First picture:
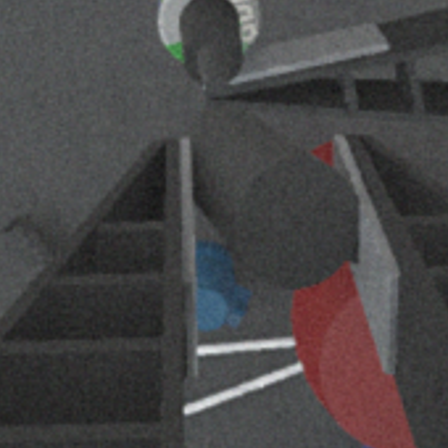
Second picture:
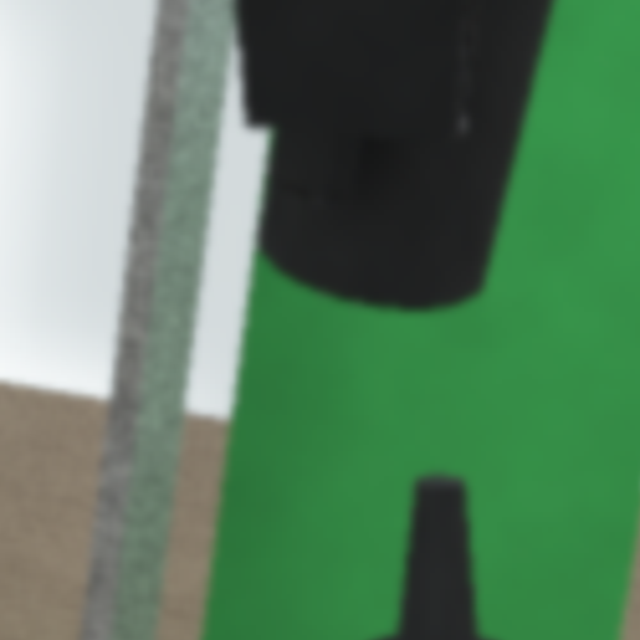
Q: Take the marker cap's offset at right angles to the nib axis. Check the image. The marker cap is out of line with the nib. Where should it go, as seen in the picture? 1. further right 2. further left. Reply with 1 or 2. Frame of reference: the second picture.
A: 1

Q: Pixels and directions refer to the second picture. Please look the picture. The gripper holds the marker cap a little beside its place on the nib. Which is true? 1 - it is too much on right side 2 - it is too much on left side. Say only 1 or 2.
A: 2

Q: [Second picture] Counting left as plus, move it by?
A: -4.4 mm

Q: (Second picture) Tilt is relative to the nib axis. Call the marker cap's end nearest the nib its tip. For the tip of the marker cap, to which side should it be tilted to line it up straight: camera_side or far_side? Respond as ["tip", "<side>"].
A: ["tip", "camera_side"]

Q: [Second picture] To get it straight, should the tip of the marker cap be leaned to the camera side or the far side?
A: Lean it 14.4° to the camera side.

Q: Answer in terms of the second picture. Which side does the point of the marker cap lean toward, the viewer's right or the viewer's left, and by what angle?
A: The viewer's left, 11.1°
